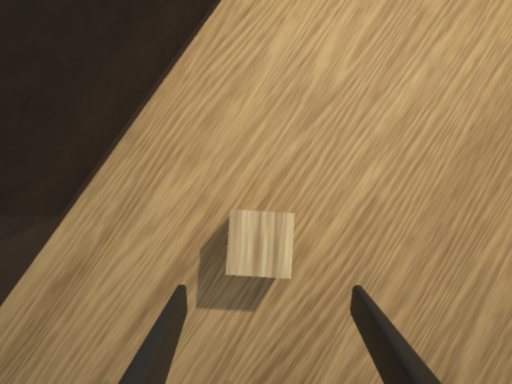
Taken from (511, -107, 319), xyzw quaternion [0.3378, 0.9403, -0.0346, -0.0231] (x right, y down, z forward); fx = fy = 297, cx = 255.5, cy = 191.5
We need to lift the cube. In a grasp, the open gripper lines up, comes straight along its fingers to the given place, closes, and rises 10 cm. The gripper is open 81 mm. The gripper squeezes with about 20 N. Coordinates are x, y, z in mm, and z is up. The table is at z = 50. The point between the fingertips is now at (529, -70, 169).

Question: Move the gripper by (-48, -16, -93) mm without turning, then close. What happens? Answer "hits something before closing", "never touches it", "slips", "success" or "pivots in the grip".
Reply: hits something before closing
